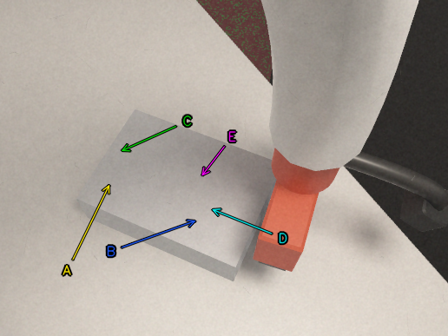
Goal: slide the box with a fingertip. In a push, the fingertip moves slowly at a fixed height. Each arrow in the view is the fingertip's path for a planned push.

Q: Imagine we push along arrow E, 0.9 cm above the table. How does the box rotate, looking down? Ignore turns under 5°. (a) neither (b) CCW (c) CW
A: a
